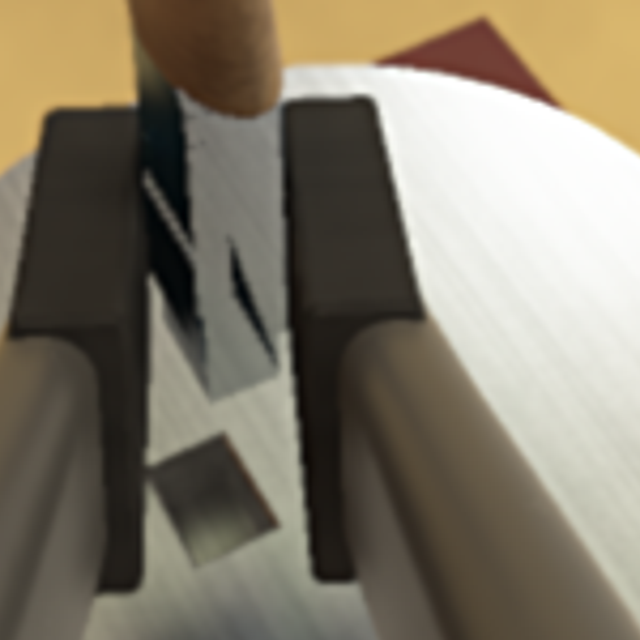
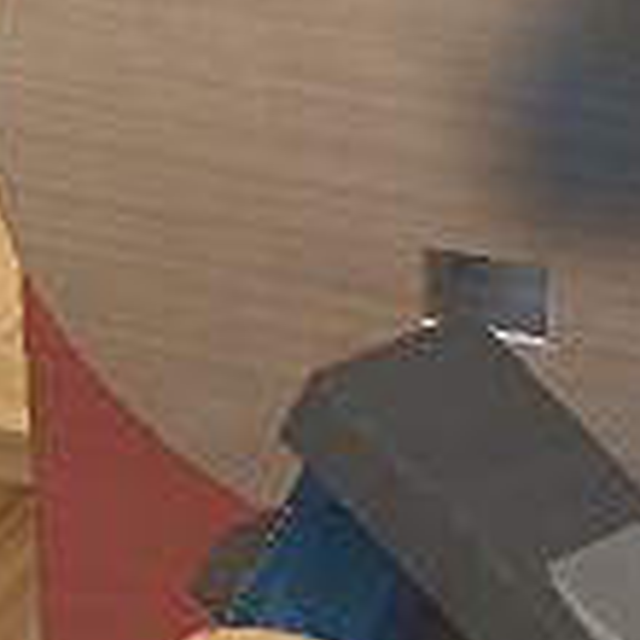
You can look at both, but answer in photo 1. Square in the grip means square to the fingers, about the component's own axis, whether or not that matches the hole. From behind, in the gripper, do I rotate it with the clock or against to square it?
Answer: with

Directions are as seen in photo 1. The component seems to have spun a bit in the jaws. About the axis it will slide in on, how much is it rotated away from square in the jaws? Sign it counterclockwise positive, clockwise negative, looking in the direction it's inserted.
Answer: 23°

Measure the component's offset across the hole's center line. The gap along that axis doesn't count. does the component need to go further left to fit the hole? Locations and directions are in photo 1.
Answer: yes

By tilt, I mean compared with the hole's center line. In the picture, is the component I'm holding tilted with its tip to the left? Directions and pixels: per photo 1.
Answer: Yes

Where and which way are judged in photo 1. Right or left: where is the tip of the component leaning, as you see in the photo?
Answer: left

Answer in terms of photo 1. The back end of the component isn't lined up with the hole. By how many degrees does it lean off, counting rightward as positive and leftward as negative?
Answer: +2°
